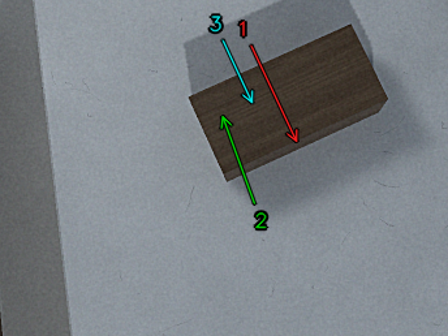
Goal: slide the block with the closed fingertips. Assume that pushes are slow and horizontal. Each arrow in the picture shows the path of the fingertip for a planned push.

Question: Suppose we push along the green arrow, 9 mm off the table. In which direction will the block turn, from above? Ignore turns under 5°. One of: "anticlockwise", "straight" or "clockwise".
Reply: clockwise
